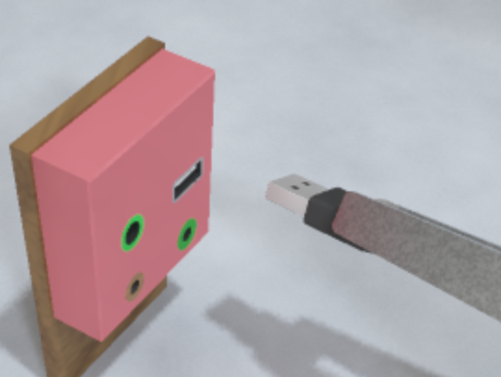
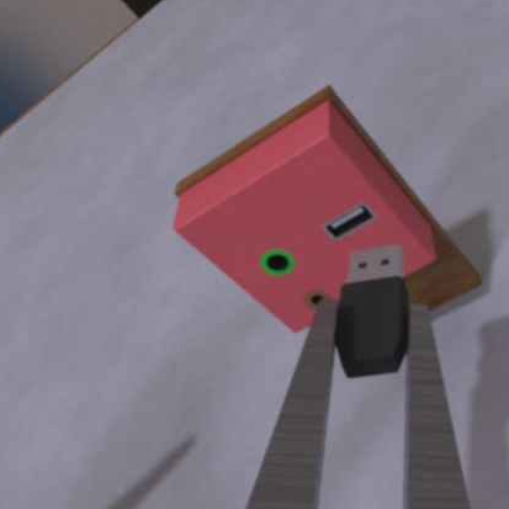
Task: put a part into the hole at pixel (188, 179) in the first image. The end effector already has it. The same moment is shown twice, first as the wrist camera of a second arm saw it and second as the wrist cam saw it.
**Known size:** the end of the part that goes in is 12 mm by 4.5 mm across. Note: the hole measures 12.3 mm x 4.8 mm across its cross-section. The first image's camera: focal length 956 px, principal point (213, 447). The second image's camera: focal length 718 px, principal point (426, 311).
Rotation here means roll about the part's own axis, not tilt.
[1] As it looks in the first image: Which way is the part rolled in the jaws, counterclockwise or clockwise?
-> Counterclockwise
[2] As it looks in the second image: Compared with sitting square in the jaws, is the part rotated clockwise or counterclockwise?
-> Counterclockwise
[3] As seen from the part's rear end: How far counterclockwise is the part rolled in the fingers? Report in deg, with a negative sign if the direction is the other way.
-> 17
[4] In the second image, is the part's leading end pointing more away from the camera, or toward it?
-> Away
